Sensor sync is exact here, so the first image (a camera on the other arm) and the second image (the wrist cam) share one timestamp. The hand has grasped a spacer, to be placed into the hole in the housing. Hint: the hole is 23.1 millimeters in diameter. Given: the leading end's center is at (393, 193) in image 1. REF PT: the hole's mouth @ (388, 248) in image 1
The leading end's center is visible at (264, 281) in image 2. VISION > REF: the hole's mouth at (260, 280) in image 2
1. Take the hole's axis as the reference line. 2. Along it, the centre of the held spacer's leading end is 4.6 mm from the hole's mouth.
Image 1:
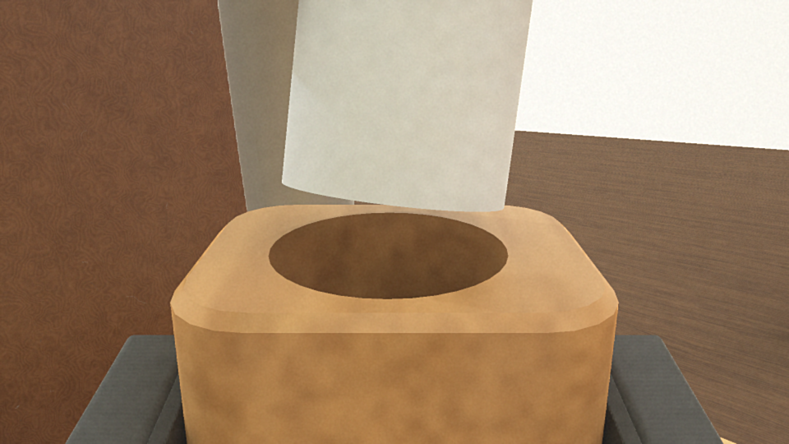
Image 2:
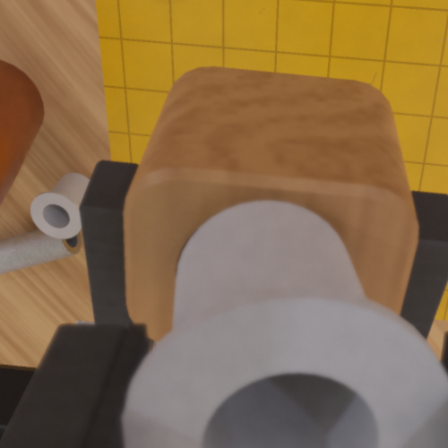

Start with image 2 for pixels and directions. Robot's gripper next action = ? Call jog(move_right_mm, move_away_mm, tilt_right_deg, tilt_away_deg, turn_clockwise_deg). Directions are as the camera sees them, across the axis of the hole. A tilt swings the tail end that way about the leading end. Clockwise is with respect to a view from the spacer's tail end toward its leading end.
jog(-0.5, 3.6, -7, 11, 0)
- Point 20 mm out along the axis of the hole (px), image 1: (387, 36)
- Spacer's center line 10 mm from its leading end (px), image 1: (404, 93)
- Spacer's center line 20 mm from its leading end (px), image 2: (279, 376)
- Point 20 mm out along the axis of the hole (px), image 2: (250, 392)
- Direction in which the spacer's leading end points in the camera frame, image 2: [-0.07, -0.40, 0.92]
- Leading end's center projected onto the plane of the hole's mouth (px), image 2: (266, 259)
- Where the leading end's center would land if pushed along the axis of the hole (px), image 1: (393, 236)
